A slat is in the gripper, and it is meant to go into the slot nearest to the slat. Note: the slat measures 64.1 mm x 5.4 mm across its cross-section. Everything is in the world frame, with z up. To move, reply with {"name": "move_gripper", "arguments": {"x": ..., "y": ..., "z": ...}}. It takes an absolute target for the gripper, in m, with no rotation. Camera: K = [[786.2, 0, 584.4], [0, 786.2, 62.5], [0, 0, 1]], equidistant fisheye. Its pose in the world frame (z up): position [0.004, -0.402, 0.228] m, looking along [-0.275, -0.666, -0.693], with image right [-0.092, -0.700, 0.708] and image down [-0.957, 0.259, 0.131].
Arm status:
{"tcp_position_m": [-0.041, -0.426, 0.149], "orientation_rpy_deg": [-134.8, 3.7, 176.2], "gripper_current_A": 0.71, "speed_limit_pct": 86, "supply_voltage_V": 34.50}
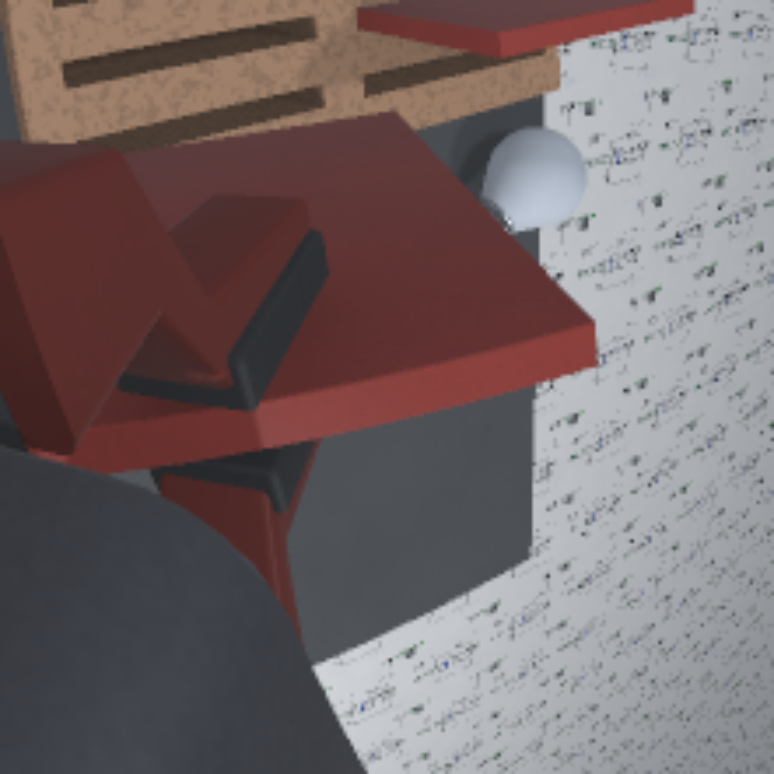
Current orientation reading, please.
[-134.8, 3.7, 176.2]
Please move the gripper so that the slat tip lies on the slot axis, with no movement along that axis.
{"name": "move_gripper", "arguments": {"x": -0.042, "y": -0.426, "z": 0.149}}
